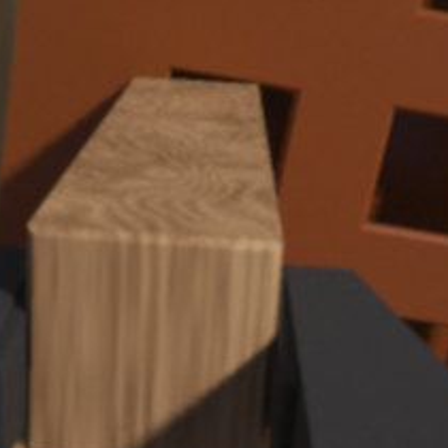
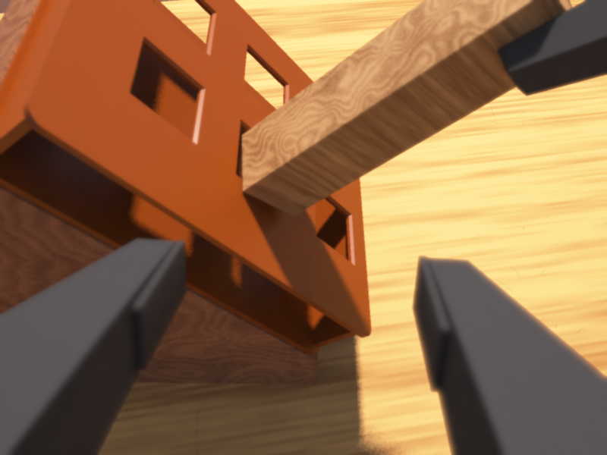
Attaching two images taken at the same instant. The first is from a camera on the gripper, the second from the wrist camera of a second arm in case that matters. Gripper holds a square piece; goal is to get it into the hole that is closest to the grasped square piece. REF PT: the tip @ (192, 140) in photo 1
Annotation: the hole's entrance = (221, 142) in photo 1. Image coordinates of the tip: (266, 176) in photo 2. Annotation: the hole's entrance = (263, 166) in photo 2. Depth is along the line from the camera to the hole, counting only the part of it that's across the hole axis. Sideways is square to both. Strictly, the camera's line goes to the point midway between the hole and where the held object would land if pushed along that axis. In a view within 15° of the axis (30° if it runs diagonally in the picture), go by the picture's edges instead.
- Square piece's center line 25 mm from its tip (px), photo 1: (186, 168)
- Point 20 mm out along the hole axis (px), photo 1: (220, 174)
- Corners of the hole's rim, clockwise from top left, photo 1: (170, 71), (295, 93), (270, 209), (151, 188)
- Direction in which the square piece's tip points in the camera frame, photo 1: [0.07, -0.27, 0.96]
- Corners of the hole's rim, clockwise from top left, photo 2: (242, 122), (285, 159), (284, 209), (238, 173)
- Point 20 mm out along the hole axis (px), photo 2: (307, 141)
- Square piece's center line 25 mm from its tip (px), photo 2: (318, 142)
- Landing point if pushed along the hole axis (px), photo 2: (263, 178)
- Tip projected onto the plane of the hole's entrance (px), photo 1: (193, 138)
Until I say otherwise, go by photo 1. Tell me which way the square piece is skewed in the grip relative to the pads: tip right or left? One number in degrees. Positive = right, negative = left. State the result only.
0.5
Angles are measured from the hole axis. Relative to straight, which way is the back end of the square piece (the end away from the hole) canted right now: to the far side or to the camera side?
Camera side
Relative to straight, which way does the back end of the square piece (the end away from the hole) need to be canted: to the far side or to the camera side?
Far side
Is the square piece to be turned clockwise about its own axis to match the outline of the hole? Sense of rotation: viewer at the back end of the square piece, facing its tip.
Yes
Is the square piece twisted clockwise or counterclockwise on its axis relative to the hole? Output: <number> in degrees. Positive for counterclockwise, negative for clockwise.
6.6
